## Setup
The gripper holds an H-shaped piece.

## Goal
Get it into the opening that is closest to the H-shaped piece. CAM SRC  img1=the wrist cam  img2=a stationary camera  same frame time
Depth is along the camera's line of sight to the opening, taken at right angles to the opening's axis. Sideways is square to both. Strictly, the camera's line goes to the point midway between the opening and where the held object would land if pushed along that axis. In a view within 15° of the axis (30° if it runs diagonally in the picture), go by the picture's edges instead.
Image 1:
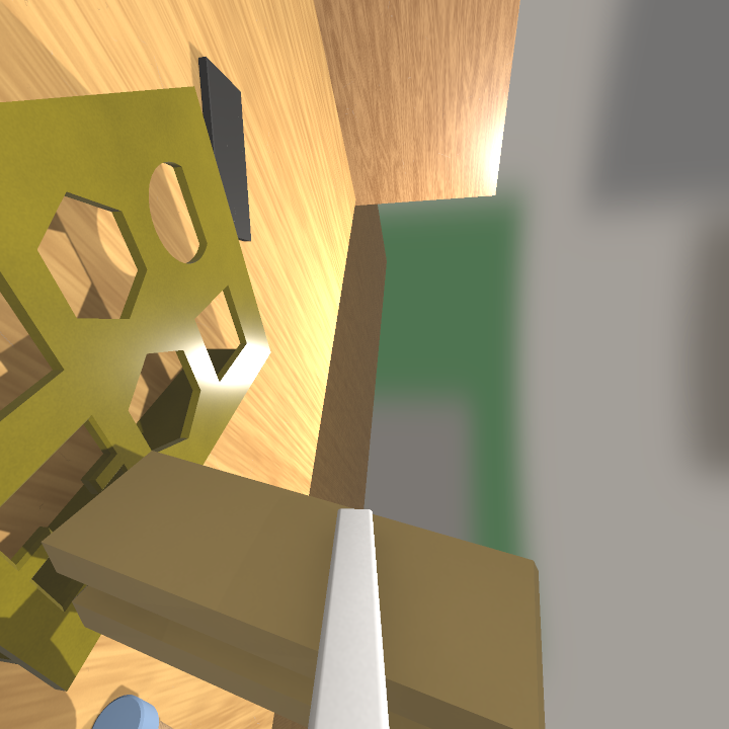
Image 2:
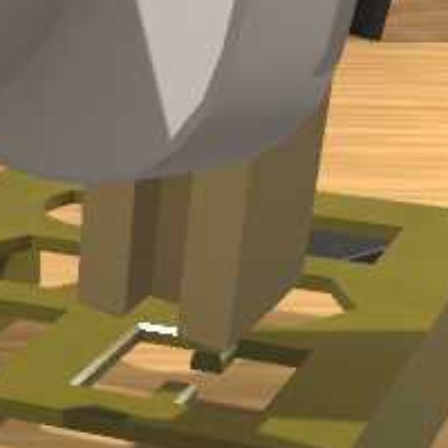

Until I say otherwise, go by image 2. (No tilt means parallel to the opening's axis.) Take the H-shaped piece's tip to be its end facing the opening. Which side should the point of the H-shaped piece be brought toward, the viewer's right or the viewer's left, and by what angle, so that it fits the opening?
The viewer's right, 2°

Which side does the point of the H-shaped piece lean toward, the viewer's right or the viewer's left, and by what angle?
The viewer's left, 2°

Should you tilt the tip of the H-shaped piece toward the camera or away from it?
toward

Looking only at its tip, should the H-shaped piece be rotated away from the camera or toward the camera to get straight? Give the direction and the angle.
Toward the camera, 11°

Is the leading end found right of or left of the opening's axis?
Left

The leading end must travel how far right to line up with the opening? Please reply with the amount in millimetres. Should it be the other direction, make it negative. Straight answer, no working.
2

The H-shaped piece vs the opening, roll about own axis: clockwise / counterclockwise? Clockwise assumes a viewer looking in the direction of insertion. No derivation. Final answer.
Clockwise

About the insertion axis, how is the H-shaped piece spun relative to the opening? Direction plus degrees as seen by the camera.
CW 8°

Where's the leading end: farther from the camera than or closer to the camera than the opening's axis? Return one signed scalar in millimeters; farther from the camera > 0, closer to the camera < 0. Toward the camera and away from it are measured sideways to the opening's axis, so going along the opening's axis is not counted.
-5

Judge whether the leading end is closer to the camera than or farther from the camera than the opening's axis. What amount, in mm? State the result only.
5 mm closer
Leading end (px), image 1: (116, 532)
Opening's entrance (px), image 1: (78, 509)
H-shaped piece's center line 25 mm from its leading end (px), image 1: (196, 561)
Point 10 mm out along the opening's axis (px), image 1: (109, 512)
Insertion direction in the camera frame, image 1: [-0.98, 0.00, 0.19]
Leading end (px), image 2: (189, 295)
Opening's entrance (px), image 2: (194, 366)
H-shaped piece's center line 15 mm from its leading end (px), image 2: (197, 224)
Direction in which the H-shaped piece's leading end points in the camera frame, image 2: [-0.03, 0.79, 0.61]
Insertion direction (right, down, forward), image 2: [-0.01, 0.90, 0.44]
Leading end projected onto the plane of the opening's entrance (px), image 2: (184, 376)
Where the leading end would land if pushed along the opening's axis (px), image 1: (63, 527)
